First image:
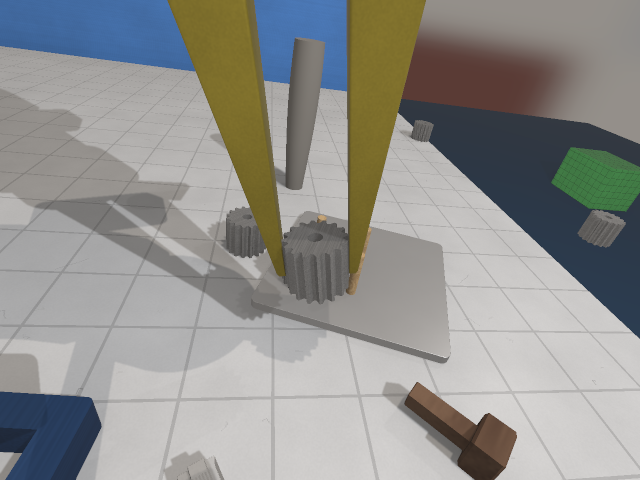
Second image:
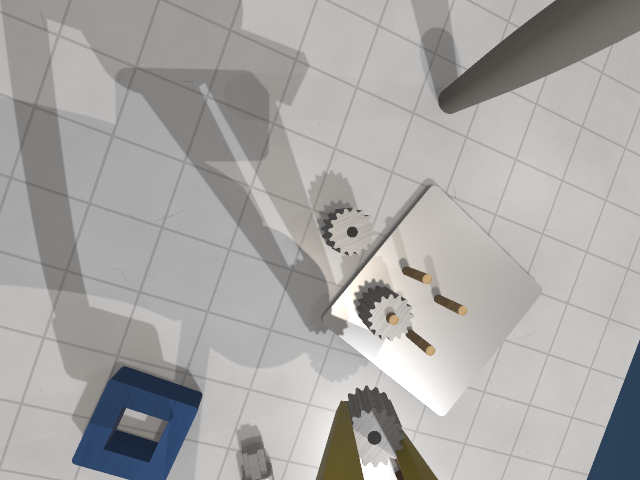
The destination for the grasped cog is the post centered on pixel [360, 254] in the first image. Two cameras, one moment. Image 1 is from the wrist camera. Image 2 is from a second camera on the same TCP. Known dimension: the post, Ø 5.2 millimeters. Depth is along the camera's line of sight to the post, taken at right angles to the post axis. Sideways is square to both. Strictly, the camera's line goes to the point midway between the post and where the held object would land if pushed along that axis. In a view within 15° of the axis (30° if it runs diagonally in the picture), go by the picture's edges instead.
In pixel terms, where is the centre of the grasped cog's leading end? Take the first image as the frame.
(318,282)

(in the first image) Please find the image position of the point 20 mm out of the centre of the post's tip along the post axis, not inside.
(368,220)

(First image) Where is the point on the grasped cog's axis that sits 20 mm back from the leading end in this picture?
(315,241)

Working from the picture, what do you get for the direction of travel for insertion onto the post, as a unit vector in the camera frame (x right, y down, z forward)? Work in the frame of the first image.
[-0.14, 0.82, 0.55]

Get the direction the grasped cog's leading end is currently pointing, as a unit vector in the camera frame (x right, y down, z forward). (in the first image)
[0.05, 0.83, 0.56]

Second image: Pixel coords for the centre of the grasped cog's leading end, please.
(367,411)

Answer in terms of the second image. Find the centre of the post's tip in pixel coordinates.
(430,350)

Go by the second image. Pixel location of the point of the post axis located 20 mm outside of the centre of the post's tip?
(451,368)

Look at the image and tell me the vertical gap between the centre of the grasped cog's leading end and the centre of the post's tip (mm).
9.9 mm

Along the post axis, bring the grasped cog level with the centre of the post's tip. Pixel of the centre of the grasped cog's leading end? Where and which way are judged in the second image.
(361,400)

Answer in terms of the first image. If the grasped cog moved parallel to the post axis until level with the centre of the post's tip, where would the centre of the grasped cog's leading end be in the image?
(314,300)

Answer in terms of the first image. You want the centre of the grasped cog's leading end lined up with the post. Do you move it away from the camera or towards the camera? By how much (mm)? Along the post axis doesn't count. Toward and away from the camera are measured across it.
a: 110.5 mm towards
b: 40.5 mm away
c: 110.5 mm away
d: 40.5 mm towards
b

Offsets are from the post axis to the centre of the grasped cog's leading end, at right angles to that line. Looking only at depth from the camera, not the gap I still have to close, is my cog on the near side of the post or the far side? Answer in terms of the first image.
It's on the near side.

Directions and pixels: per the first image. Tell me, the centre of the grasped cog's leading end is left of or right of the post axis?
left

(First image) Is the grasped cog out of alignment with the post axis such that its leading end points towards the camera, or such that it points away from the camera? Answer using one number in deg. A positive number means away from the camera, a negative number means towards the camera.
2.1

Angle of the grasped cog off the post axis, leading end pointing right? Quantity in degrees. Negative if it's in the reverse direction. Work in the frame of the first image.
10.7

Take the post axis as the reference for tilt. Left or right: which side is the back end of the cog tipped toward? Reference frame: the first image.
Left
